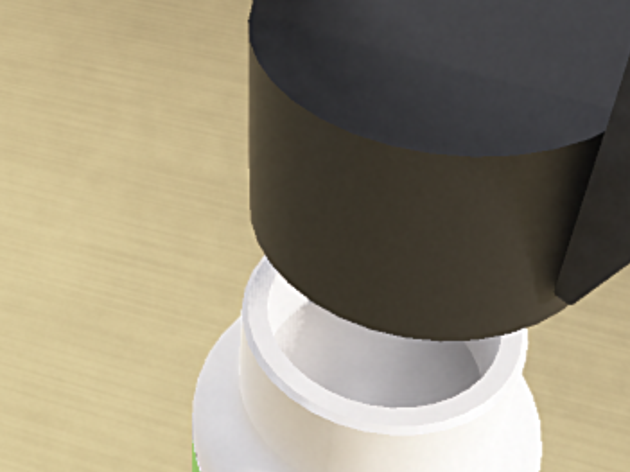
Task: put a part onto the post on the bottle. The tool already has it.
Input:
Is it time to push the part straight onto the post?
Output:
Not yet. Tilt the part's top 2 degrees right, pivoting on its bottom. Move the part 2.5 mm left and 3.4 mm to the near side. Then slide it straight on.
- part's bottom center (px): [424, 205]
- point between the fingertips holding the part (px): [416, 180]
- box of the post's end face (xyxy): [248, 217, 521, 425]
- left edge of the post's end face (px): [251, 283]
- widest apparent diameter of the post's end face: 277 px
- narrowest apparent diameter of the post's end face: 204 px
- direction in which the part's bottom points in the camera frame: [0.03, 0.74, 0.68]
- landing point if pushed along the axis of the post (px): [405, 297]
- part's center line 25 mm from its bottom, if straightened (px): [457, 43]
